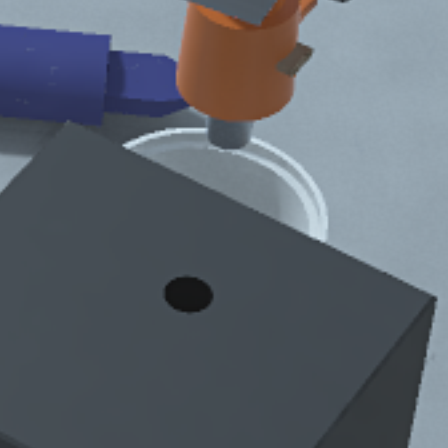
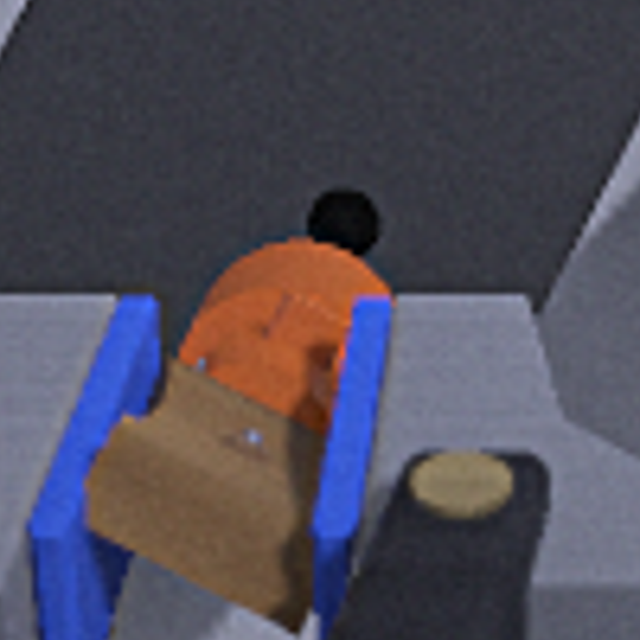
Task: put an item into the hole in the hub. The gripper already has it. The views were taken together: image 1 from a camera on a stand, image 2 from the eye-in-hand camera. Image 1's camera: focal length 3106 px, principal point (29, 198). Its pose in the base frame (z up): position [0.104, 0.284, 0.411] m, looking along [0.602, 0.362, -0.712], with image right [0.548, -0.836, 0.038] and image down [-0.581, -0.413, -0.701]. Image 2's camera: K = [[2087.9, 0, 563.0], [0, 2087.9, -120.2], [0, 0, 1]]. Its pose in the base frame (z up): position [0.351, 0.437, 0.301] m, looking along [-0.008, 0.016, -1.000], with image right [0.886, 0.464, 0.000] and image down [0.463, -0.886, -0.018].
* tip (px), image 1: (228, 135)
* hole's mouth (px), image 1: (188, 294)
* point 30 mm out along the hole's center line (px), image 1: (206, 125)
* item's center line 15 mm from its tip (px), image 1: (239, 42)
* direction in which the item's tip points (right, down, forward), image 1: [-0.04, 0.72, 0.70]
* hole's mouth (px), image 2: (343, 224)
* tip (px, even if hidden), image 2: (311, 320)
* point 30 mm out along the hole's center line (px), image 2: (299, 286)
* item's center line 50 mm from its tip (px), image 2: (211, 520)
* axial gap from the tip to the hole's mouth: 28.1 mm
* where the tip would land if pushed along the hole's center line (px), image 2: (351, 257)
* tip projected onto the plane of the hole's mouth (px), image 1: (210, 293)
